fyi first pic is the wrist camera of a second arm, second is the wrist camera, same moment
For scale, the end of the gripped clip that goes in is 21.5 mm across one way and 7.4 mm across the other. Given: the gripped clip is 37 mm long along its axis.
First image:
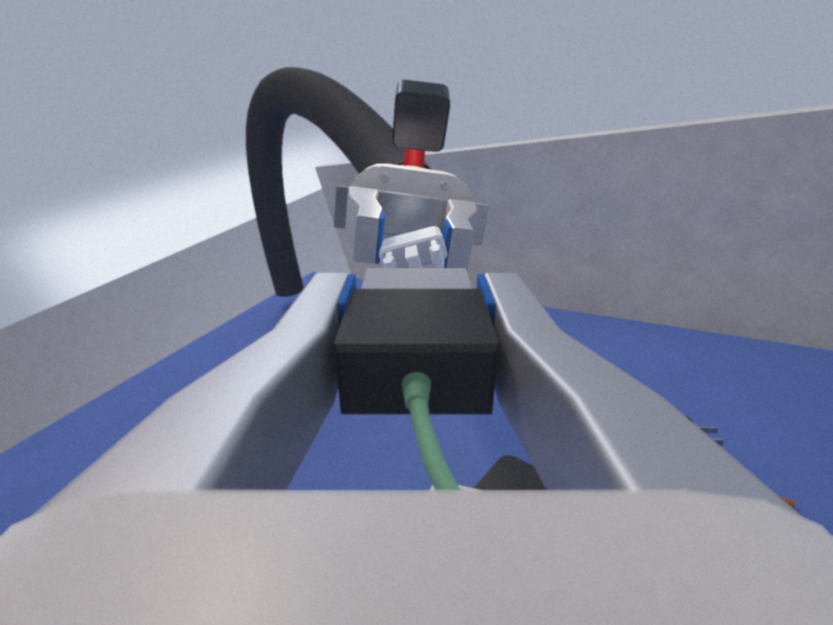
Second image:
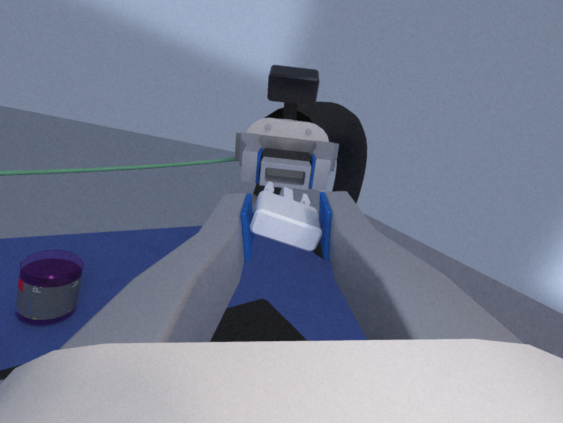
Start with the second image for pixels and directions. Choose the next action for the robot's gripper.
Swing the gripped clip's rear end 5° toward the top of the picture, pivoting on its leading end. Roll it 14° anticlockwise, as seen from its rear end. Shift the gripped clip 1 mm to the left and 3 mm toward the top of the picture. Then guide it straight in.
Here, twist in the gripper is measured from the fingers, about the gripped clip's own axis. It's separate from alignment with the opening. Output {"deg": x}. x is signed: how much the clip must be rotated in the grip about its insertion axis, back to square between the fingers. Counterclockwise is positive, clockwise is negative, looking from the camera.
{"deg": 22}
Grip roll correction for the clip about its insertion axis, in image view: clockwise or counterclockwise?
counterclockwise
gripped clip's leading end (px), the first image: (414, 266)
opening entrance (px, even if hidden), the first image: (416, 289)
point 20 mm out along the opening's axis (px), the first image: (416, 266)
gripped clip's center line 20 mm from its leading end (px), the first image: (413, 253)
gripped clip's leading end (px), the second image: (285, 194)
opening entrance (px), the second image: (284, 176)
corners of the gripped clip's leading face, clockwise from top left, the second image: (268, 180), (307, 194), (301, 208), (263, 194)
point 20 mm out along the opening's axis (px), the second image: (284, 185)
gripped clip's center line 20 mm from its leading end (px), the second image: (285, 212)
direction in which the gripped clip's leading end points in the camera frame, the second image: [0.01, -0.42, 0.91]
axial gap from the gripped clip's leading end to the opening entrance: 26 mm
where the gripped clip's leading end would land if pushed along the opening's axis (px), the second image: (285, 181)
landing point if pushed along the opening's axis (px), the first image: (413, 297)
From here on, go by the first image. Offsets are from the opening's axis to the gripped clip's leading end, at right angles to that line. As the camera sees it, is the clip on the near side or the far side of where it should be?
the far side
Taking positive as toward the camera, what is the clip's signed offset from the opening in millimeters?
-3 mm
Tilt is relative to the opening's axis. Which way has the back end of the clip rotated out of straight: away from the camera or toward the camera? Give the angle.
Away from the camera, 5°
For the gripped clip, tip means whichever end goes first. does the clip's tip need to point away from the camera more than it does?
yes
